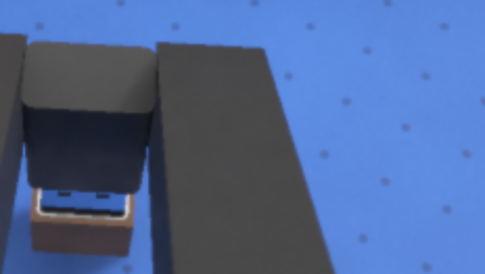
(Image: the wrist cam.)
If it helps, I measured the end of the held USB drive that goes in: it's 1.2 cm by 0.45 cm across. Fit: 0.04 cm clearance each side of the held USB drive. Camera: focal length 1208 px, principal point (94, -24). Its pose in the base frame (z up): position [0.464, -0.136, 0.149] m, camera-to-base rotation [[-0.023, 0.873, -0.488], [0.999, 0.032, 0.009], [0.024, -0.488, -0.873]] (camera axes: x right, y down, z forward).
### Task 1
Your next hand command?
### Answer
Move the held USB drive 1.8 mm away from the camera. Then slide it straight in.

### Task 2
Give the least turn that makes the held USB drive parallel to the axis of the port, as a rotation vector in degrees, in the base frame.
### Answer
[0, 0, 0]

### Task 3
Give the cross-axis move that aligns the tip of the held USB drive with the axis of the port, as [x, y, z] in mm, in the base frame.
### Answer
[-1.8, 0.0, 0.0]

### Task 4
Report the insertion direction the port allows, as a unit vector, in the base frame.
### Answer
[0.00, 0.00, -1.00]

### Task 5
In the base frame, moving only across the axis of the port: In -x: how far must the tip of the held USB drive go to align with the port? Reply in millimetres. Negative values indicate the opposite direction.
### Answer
1.8

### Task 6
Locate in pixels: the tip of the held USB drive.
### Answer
(83, 193)

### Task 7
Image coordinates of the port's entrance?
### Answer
(83, 198)

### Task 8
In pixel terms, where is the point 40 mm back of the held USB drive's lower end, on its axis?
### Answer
(89, 77)

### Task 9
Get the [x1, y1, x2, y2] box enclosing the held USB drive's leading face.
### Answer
[40, 176, 126, 211]

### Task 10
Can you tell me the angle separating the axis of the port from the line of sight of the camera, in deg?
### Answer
19°

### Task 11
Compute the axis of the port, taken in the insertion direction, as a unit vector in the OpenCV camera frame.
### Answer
[-0.02, 0.49, 0.87]

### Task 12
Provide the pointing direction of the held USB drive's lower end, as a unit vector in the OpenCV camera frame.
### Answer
[-0.02, 0.49, 0.87]

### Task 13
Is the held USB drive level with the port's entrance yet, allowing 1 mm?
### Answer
No

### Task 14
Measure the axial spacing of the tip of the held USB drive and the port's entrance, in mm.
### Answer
7.5 mm

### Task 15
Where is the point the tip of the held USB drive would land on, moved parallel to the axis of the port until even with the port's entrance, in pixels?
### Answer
(83, 210)
